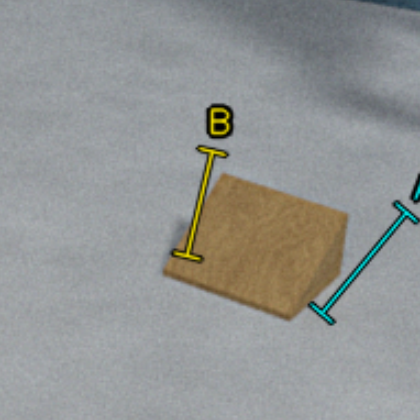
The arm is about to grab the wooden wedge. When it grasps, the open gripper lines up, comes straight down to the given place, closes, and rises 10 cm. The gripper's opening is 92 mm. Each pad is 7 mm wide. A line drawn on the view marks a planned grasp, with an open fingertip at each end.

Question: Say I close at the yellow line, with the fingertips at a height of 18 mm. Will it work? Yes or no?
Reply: No
